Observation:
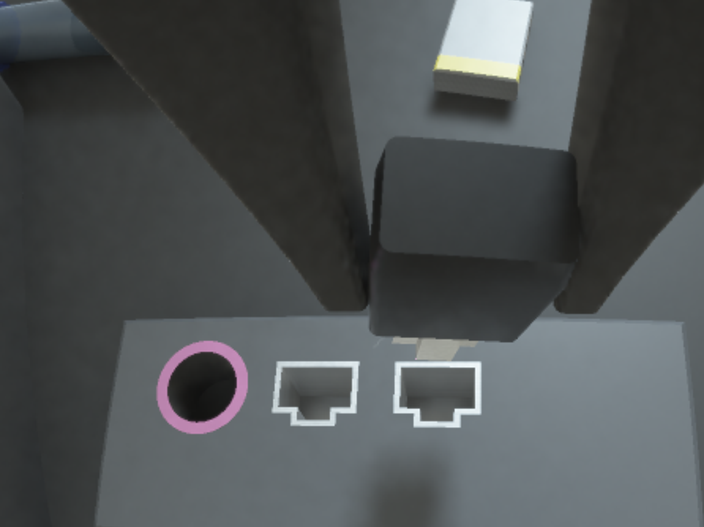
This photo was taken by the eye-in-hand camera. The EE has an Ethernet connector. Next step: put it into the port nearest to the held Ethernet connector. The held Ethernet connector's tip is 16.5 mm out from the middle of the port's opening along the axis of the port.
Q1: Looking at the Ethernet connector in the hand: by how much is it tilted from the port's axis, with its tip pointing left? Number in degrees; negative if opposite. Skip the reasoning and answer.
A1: 6.1

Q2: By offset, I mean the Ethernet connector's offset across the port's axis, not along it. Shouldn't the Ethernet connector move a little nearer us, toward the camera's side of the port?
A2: Yes

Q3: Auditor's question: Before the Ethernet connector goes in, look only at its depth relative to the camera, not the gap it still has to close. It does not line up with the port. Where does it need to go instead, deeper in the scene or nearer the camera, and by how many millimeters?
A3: Nearer the camera, 3.9 mm

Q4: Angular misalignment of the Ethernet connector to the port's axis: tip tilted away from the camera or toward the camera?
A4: away

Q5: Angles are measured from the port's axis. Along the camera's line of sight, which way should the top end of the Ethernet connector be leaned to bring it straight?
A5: Away from the camera

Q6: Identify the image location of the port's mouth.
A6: (437, 387)

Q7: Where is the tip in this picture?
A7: (434, 322)

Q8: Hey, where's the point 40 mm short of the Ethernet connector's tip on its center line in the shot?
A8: (474, 216)

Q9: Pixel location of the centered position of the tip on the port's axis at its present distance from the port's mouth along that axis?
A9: (434, 347)

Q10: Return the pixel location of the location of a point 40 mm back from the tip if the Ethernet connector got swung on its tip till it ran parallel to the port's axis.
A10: (422, 142)

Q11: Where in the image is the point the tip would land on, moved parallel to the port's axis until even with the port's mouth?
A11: (437, 365)

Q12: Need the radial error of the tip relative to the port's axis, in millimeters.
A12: 3.9 mm
